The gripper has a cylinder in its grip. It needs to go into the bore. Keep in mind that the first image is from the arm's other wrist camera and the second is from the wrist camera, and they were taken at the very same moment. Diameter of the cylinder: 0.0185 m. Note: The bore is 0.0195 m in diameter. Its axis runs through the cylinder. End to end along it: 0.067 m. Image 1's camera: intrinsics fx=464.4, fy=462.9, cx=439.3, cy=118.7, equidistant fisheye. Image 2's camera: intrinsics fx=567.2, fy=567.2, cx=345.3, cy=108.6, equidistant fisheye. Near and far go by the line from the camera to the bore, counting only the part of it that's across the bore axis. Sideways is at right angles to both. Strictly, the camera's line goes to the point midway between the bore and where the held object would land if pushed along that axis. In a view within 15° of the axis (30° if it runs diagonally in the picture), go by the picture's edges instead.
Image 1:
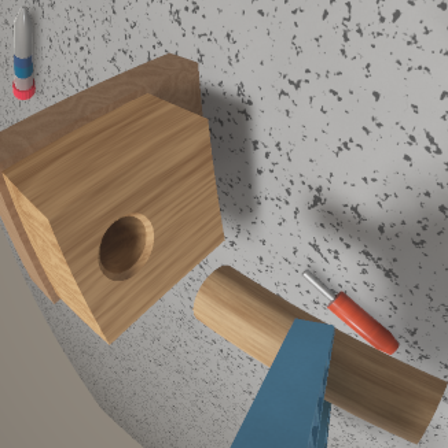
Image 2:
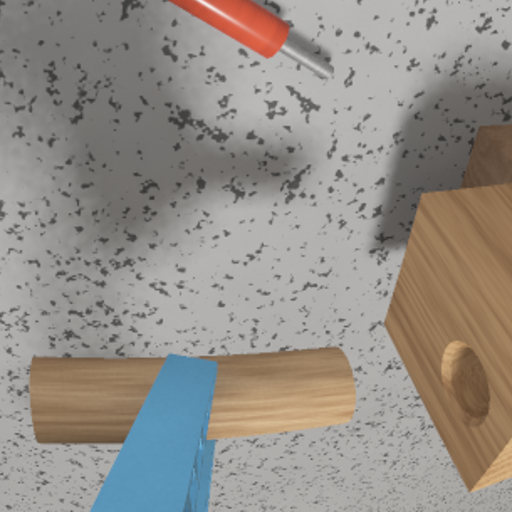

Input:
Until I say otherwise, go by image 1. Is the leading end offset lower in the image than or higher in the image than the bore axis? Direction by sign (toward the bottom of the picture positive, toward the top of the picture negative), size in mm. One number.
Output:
-3.4

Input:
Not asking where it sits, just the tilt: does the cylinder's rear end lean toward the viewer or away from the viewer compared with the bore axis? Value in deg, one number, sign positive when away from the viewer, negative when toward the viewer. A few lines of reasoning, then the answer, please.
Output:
Leading end at x=214, y=293
50 mm back along its center line: x=371, y=384
If it were straight, that would be at x=373, y=375
The difference has a component of 3.2 px away from the viewer
At about 0.71 px/mm, that's 3.2 / 0.71 = 4.5 mm
Its rear end leans asin(4.5 / 50) = 5° that way, so its leading end points toward the viewer
Answer: 5

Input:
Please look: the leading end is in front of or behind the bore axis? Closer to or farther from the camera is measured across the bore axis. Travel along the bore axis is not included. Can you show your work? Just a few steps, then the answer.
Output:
Image 1: leading end at x=214, y=293, bore at x=127, y=247
Image 2: leading end at x=338, y=384, bore at x=464, y=384
Let g be the gap along the axis, d the offset away from image 1's camera, and s the offset downward in image 1
s ≈ -3.4 mm
In image 1 it looks 27.4 mm out along the axis: 0.74 g + 0.68 d + 0.01 s = 27.4
In image 2 it looks 27.7 mm out along the axis: 0.88 g - 0.27 d - 0.39 s = 27.7
Solving: g = 31.7 mm, d = 5.8 mm
Answer: Behind
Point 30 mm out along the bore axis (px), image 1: x=194, y=294
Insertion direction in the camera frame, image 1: [-0.93, -0.28, 0.24]
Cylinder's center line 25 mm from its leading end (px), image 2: x=232, y=396
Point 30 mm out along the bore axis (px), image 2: x=351, y=411
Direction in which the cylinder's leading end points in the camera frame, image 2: [0.92, 0.06, 0.40]
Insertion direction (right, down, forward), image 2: [0.94, -0.03, 0.35]
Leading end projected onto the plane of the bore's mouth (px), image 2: x=458, y=358
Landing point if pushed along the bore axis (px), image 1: x=143, y=246

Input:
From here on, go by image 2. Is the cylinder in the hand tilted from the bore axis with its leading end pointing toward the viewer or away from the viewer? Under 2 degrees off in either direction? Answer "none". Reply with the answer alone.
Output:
Away

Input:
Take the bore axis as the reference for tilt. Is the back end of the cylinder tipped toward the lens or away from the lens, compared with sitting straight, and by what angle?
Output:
Toward the lens, 5°
